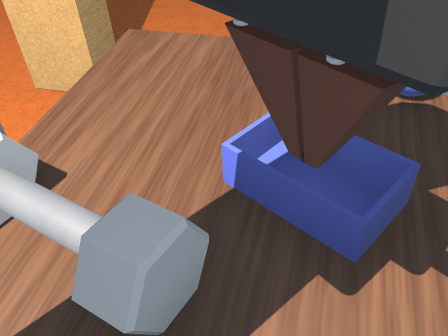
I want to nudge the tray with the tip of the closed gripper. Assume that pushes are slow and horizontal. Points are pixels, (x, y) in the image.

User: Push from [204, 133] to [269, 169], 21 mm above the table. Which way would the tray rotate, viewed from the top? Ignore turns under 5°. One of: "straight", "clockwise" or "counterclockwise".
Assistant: counterclockwise

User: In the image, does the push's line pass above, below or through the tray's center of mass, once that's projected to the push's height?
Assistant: Below it

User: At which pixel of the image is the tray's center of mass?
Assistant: [314, 178]

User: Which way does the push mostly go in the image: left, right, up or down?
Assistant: right
